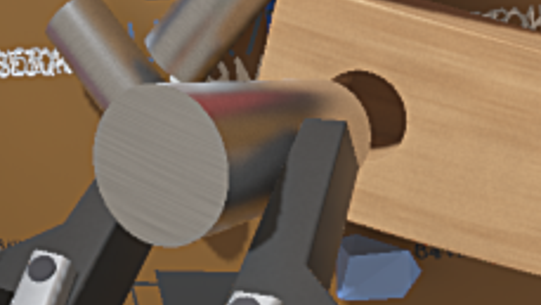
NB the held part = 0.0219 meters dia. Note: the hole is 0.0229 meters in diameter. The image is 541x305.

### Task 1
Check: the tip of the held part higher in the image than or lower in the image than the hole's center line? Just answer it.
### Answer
Higher
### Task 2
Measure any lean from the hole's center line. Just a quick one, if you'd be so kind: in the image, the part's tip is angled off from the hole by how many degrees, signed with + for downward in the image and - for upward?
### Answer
+6.9°
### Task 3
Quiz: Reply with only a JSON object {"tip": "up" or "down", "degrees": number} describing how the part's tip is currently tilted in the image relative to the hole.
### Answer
{"tip": "down", "degrees": 6.9}
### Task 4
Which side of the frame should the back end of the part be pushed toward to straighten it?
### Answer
Right
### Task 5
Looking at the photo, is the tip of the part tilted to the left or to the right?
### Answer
To the right.
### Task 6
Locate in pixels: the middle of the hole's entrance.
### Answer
(360, 117)
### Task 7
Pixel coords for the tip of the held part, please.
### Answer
(318, 133)
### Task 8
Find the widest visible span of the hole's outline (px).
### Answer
96
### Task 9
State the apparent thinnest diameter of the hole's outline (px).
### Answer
87
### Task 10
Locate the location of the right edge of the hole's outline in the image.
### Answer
(406, 119)
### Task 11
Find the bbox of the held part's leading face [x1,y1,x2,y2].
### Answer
[269, 78, 370, 187]
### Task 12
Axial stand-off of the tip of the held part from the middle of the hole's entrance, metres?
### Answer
0.0359 m
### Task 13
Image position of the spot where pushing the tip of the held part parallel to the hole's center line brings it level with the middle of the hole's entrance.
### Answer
(364, 103)
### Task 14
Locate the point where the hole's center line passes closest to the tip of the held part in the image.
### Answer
(314, 149)
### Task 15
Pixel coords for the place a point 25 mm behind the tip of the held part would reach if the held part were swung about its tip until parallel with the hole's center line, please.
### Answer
(274, 162)
